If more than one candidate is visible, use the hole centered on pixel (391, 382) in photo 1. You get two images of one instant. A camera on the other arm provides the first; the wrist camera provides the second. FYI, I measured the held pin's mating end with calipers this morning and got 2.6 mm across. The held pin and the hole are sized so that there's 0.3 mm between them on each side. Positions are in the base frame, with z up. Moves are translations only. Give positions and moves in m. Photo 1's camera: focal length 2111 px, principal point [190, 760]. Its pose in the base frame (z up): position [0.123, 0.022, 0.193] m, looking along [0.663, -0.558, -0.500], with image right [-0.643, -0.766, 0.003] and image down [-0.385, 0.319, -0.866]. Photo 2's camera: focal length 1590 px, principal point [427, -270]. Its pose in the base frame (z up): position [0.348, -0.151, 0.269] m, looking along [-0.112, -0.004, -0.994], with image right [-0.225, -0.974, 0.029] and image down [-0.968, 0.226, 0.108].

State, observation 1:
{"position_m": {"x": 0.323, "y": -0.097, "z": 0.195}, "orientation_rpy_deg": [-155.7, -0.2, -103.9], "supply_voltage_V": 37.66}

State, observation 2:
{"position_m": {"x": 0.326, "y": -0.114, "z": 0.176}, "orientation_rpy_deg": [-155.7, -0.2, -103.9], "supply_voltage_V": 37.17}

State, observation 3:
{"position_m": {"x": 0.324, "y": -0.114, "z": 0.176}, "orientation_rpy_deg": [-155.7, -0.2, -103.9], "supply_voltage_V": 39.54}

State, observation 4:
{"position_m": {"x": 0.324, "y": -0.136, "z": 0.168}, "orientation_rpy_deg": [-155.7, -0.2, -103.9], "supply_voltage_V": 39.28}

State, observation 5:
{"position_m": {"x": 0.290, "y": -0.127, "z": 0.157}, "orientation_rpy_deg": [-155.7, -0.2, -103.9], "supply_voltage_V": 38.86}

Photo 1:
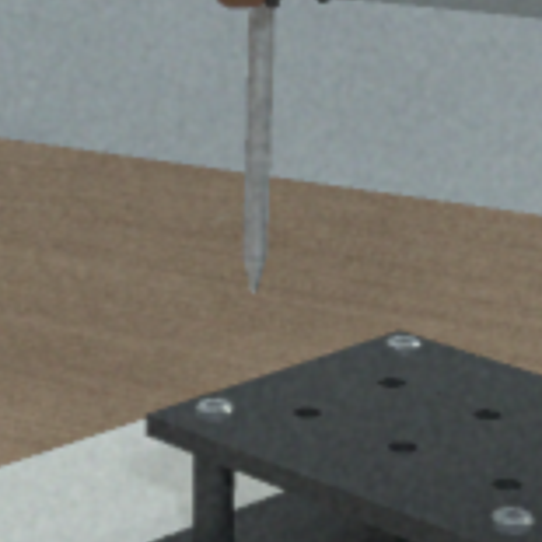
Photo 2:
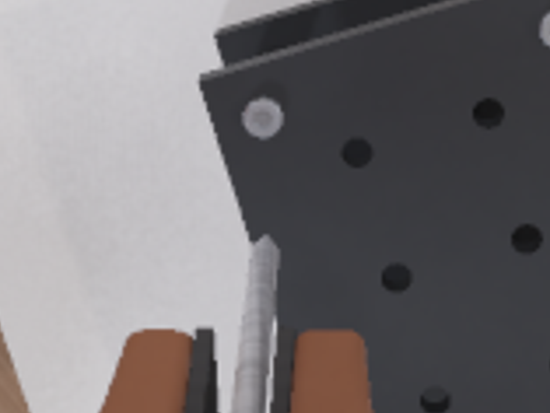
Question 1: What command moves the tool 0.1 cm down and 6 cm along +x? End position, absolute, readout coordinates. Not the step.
{"x": 0.350, "y": -0.127, "z": 0.156}

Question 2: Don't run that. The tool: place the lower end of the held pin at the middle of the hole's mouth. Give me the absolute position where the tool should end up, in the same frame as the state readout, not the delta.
{"x": 0.291, "y": -0.150, "z": 0.141}

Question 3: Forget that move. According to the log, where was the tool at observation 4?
{"x": 0.324, "y": -0.136, "z": 0.168}

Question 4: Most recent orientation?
[-155.7, -0.2, -103.9]
